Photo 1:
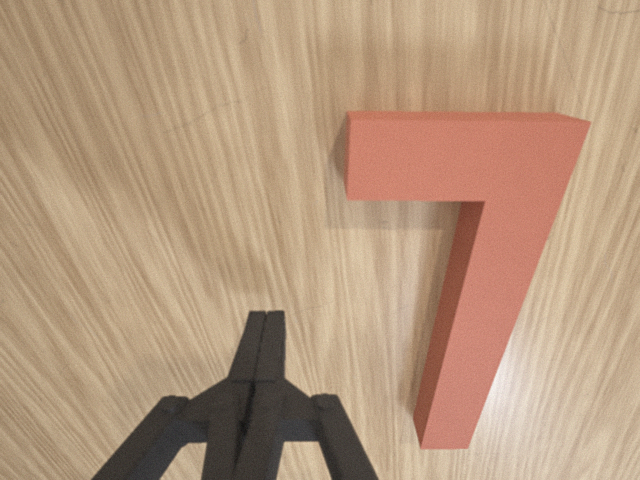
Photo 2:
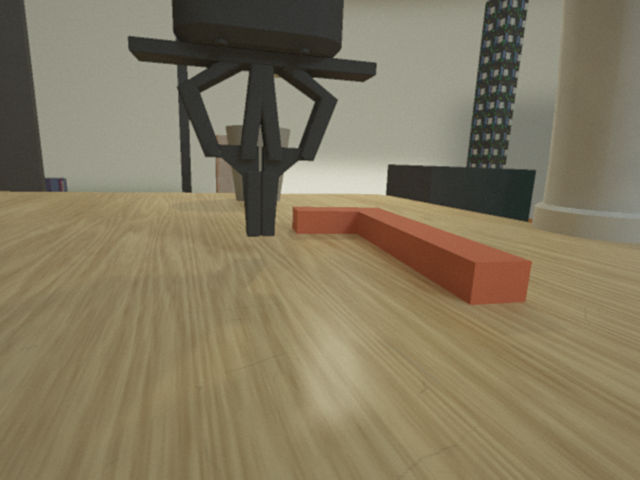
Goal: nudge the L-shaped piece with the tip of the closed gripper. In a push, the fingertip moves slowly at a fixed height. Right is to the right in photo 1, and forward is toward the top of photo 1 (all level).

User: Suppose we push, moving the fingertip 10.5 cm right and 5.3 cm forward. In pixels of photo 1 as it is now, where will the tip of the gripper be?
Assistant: (598, 191)

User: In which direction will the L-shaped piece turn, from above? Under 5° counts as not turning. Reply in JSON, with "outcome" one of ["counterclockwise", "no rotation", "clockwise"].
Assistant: {"outcome": "clockwise"}
